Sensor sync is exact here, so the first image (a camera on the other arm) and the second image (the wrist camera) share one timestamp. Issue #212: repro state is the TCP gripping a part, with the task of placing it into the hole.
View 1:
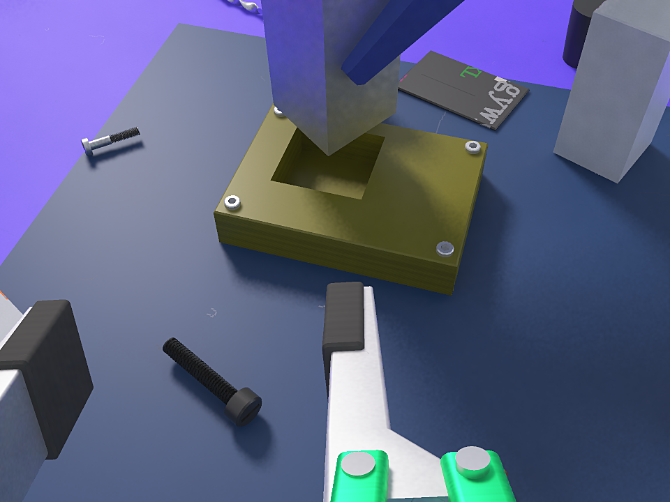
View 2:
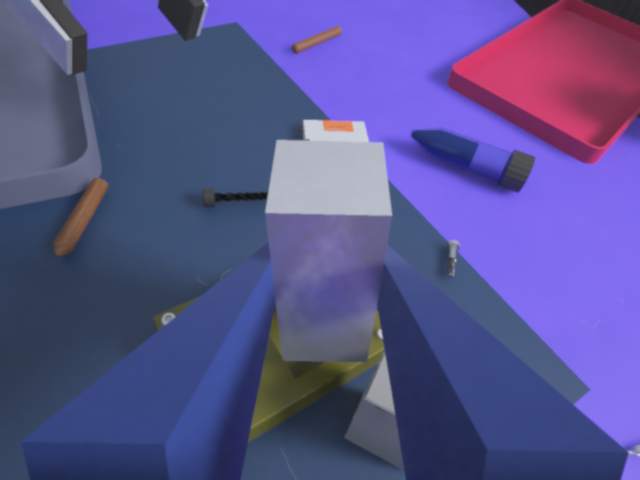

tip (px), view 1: [334, 108]
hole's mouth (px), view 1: [329, 158]
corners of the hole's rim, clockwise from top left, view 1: [300, 120], [385, 136], [361, 199], [270, 180]
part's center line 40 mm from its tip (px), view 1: [332, 25]
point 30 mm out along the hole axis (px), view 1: [327, 96]
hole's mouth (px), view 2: [309, 326]
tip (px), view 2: [325, 325]
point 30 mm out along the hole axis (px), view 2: [315, 291]
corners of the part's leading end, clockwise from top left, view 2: [288, 292], [363, 293], [367, 362], [282, 360]
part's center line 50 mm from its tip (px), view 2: [327, 243]
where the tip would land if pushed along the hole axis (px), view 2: [321, 342]
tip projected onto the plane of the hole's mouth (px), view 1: [335, 141]
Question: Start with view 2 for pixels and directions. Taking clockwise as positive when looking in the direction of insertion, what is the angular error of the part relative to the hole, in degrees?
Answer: 33.9°
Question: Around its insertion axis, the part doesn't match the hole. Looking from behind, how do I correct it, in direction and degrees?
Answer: Counter-clockwise by 33.9°
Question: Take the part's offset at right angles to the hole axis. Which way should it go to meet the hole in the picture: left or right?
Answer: Left
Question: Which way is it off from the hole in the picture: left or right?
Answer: Right
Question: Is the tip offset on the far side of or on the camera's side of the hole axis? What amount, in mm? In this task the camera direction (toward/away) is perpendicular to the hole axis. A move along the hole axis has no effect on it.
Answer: camera's side, 6.8 mm
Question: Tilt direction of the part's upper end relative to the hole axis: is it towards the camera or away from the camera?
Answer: away
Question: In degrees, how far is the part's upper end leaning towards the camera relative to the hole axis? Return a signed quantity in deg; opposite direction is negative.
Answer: -4.0
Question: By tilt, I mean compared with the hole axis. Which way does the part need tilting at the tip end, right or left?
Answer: Left
